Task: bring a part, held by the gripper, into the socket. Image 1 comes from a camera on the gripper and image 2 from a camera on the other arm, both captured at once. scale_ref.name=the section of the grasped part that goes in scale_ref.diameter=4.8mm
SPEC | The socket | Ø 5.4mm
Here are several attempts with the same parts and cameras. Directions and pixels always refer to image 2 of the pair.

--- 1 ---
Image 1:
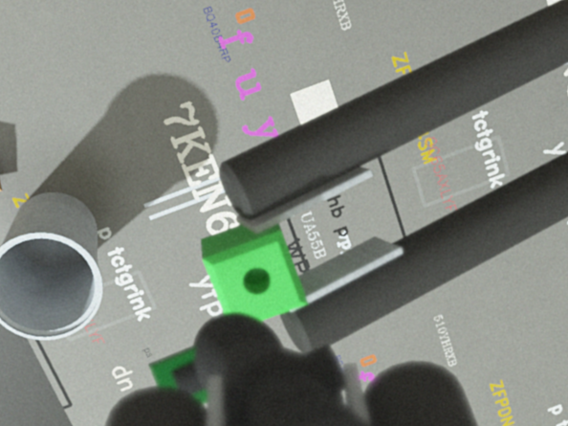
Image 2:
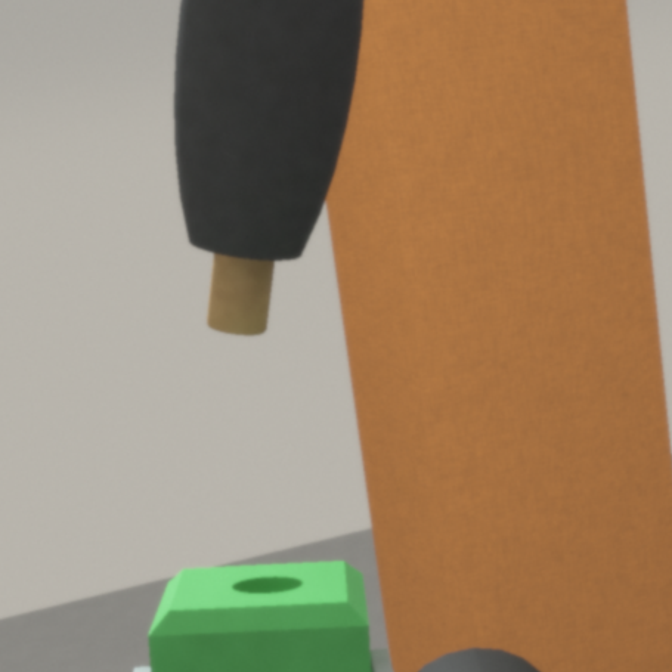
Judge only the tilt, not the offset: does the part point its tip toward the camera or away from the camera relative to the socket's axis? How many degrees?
9.1° away
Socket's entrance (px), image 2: [267, 584]
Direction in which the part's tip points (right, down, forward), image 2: [-0.13, 0.93, 0.35]

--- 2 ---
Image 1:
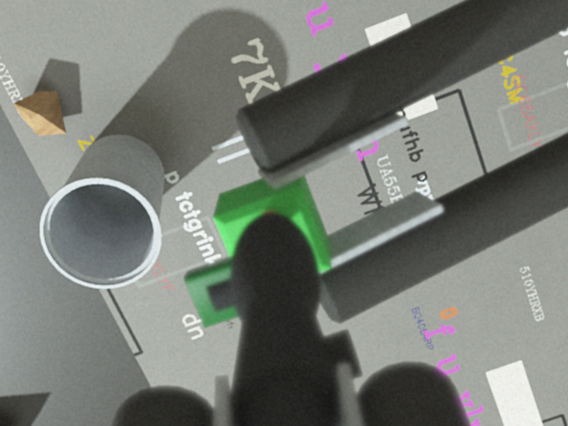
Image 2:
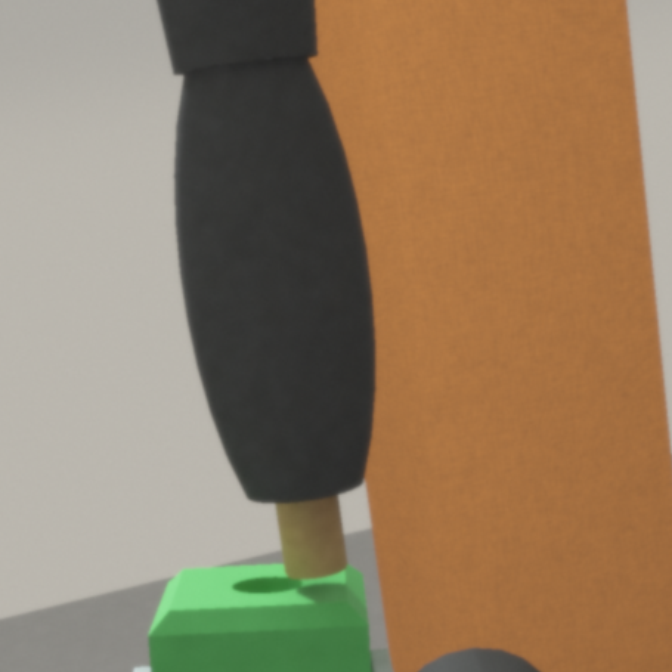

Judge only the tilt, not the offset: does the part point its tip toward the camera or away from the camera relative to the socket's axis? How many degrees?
1.8° away
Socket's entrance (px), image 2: [267, 584]
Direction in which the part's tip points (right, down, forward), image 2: [0.13, 0.96, 0.24]

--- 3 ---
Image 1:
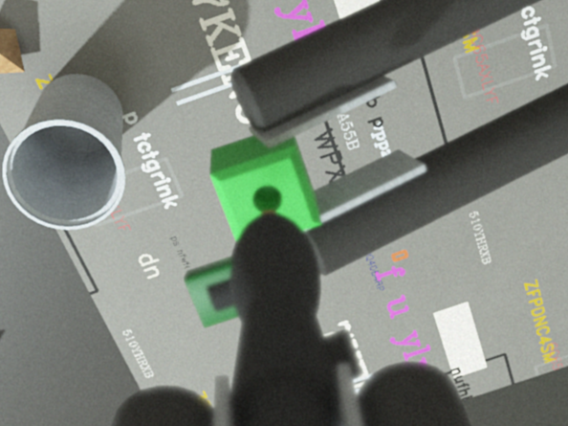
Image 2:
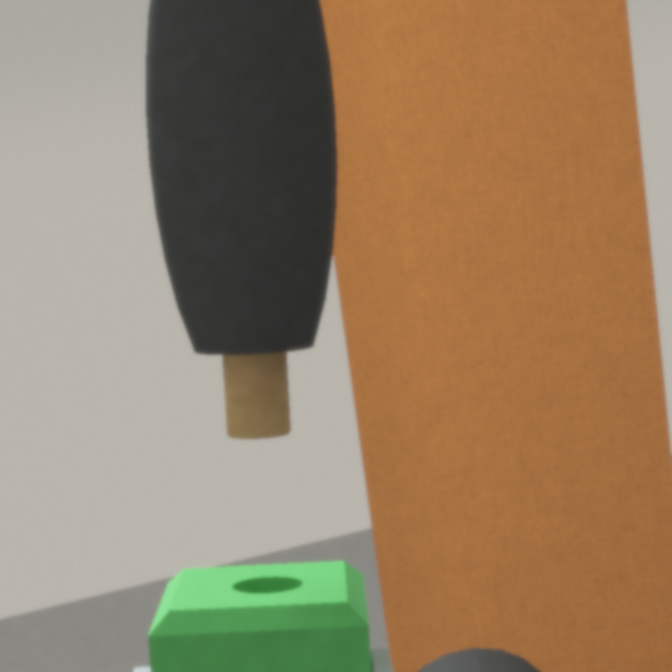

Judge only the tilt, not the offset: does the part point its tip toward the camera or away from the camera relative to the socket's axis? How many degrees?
0.0°
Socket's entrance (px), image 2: [267, 584]
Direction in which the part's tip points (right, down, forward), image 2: [0.05, 0.98, 0.21]
